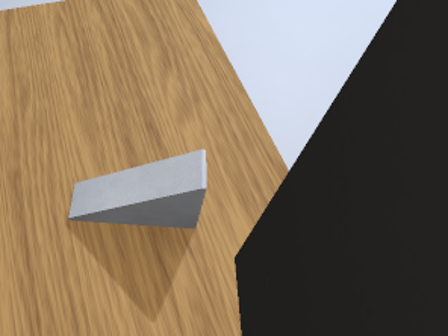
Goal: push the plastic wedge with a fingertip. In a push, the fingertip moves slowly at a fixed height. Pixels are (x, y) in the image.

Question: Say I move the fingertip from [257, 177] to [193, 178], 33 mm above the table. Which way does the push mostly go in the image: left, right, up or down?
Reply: left

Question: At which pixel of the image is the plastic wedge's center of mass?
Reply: [152, 194]

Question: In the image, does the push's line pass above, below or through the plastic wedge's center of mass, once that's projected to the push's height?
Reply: Through it

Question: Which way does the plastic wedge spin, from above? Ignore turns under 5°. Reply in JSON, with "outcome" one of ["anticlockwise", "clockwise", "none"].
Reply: {"outcome": "none"}
